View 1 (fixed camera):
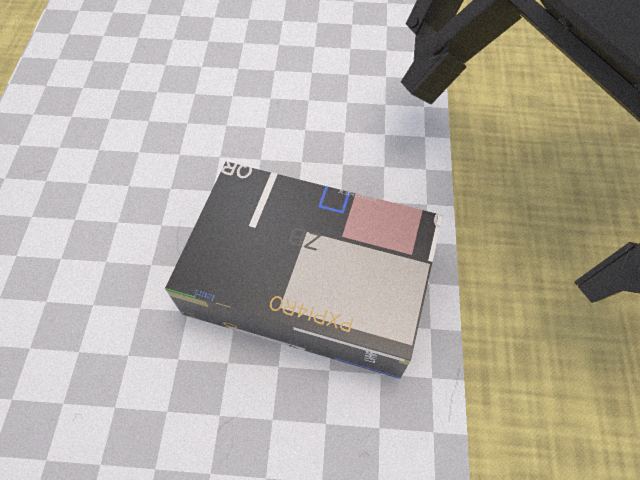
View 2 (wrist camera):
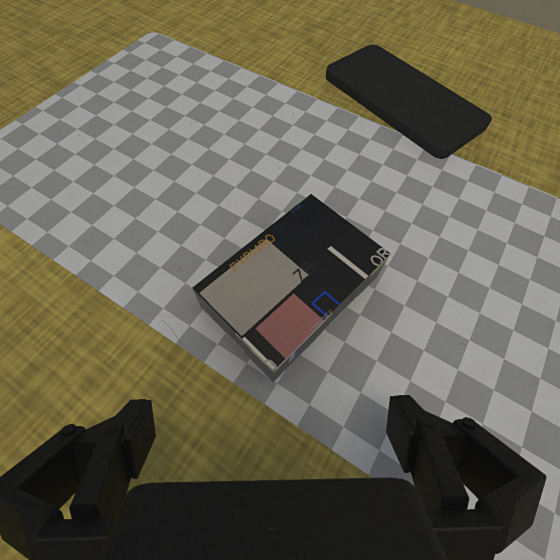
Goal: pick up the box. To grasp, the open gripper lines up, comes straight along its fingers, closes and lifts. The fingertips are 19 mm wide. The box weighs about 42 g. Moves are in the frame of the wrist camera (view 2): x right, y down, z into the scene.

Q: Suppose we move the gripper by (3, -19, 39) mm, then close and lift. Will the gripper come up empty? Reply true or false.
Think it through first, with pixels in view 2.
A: Open fingertips: (186, 354) and (370, 351)
Their height above the table: 12 mm
Way in: clear.
The fingers overlap it by 20 mm from their tips.
They meet a corner or a slope.
That's too steep for friction to hold.
Answer: true
